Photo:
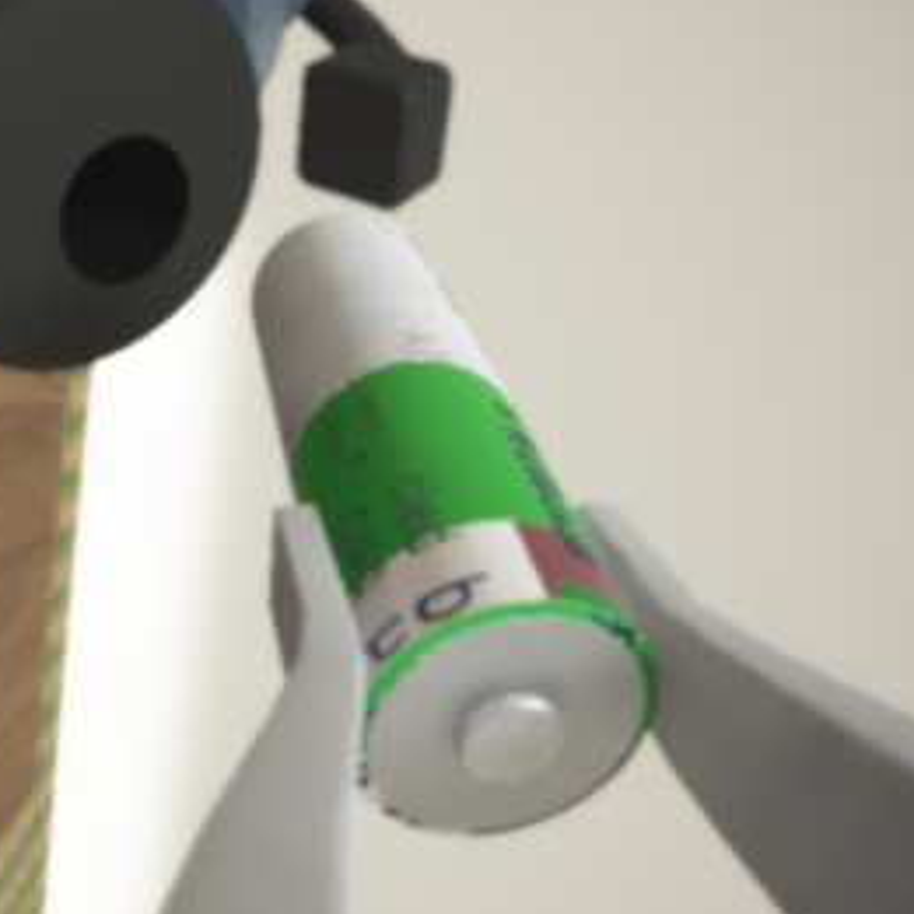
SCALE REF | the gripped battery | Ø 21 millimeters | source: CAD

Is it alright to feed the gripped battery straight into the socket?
Not yet. Swing the gripped battery's rear end 16.3° toward the top of the picture and 30.7° away from the viewer, pivoting on its tip. Shift the gripped battery 2 mm toward the bottom of the picture and 1 mm away from the viewer. Then push it straight in.
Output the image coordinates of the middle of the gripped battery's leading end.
(341, 298)
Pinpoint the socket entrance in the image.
(126, 211)
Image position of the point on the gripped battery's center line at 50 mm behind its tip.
(443, 553)
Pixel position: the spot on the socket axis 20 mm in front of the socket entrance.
(215, 255)
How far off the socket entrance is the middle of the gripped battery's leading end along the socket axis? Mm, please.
43 mm
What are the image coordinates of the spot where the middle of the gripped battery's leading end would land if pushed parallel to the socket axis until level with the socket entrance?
(128, 194)
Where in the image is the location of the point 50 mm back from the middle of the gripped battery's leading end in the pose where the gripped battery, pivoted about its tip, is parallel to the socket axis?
(715, 501)
